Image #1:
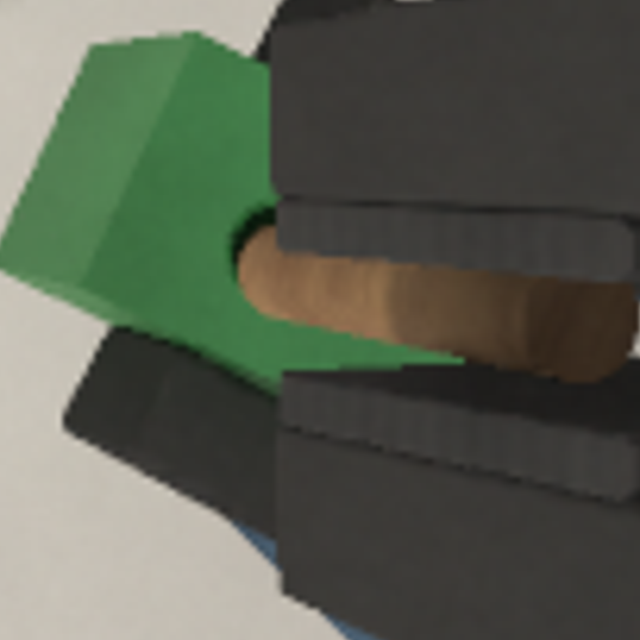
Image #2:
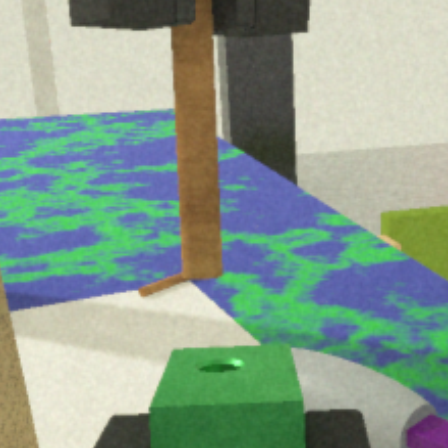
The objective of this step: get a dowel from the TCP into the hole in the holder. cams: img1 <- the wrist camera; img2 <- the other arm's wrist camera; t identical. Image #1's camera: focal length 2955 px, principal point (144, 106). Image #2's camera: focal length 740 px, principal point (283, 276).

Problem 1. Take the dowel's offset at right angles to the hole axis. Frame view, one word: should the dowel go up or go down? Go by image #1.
up

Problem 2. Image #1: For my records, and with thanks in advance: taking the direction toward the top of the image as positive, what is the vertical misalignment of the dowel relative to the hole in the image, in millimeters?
-1.0 mm

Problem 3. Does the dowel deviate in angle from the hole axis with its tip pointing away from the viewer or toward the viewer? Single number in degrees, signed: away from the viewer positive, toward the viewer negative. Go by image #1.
0.0

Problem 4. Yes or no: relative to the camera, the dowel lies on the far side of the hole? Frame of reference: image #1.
No

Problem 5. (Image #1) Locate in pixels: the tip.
(284, 271)

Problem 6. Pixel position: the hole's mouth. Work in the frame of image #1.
(279, 252)

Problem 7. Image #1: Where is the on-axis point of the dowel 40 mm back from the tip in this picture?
(542, 313)

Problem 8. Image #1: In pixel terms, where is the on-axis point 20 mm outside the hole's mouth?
(383, 267)

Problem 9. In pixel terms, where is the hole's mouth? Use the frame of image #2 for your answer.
(219, 365)

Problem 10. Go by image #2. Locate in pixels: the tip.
(202, 276)

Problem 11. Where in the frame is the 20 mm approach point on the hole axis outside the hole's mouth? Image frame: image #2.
(213, 214)

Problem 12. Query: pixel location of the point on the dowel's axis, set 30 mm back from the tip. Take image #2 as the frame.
(192, 45)

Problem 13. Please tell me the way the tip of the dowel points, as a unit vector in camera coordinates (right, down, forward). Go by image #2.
[0.03, 0.99, 0.14]

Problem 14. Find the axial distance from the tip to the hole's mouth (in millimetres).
11.7 mm

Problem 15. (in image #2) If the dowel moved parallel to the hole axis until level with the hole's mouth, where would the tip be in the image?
(206, 360)

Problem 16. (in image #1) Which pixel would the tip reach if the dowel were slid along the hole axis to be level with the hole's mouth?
(229, 262)

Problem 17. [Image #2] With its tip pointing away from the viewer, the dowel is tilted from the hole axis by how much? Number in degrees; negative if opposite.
0.0
